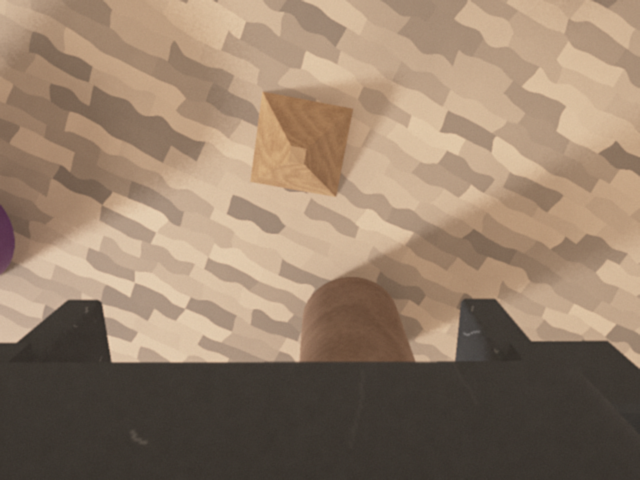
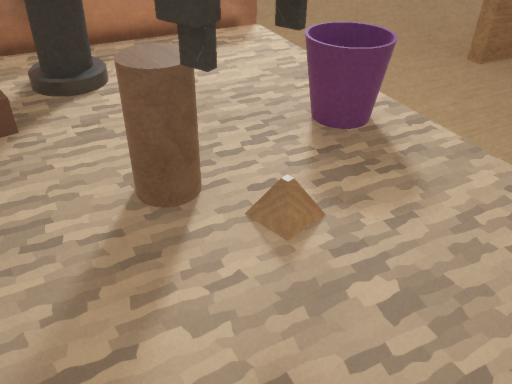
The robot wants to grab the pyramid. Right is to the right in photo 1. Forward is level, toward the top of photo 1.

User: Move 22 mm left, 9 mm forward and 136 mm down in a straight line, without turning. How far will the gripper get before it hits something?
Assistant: About 128 mm
